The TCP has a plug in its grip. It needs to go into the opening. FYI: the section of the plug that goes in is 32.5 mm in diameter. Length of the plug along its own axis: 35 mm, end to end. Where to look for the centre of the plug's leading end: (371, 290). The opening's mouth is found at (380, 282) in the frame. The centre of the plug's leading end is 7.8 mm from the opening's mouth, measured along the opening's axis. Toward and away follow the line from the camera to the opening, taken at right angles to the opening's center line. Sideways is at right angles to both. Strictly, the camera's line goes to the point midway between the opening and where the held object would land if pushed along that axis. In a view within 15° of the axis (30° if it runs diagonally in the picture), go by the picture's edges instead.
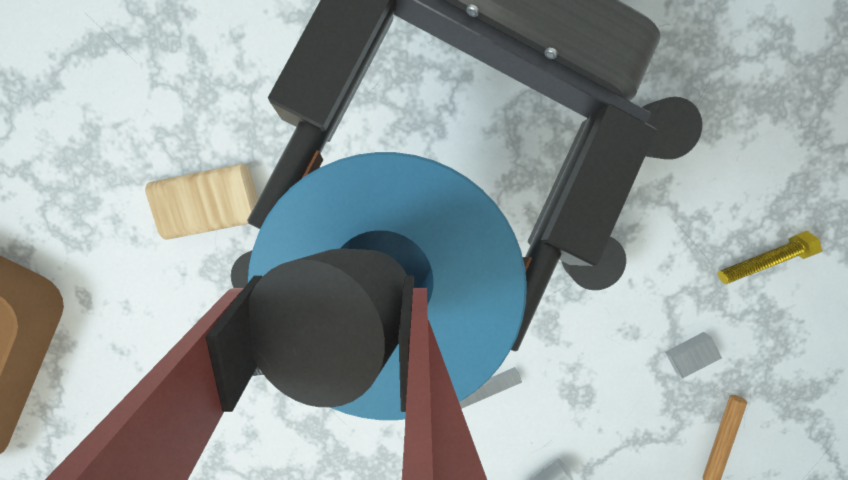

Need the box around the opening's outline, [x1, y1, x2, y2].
[328, 230, 433, 332]
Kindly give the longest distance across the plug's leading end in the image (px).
83
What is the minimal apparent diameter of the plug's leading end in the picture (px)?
74
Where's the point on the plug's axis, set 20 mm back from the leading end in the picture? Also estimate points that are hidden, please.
(341, 313)
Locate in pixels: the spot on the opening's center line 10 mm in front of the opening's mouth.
(377, 291)
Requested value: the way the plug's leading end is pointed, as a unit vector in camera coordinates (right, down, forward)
[0.26, -0.16, 0.95]
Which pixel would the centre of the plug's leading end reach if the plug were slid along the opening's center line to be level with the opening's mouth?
(374, 283)
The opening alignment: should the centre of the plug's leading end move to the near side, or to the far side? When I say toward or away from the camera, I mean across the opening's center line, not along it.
Near side
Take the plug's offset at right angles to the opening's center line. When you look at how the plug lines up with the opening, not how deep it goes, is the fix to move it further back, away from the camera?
No
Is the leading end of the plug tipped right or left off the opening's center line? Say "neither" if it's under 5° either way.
Right
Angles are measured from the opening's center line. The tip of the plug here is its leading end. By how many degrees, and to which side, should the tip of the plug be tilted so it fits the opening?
14° to the left
